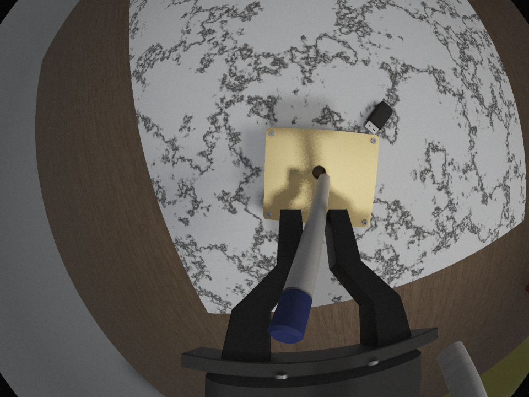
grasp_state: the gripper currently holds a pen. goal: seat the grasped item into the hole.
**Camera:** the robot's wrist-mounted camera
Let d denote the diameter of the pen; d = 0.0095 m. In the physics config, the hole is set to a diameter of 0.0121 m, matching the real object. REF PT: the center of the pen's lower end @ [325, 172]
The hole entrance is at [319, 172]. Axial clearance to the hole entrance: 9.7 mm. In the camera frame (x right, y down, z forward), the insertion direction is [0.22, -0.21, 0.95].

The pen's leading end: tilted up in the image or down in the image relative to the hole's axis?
up
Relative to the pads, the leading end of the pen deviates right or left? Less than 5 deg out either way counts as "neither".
right
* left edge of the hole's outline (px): [312, 172]
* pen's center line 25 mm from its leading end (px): [323, 182]
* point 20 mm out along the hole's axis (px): [320, 174]
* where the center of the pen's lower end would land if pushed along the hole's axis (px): [324, 171]
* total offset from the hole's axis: 5.0 mm
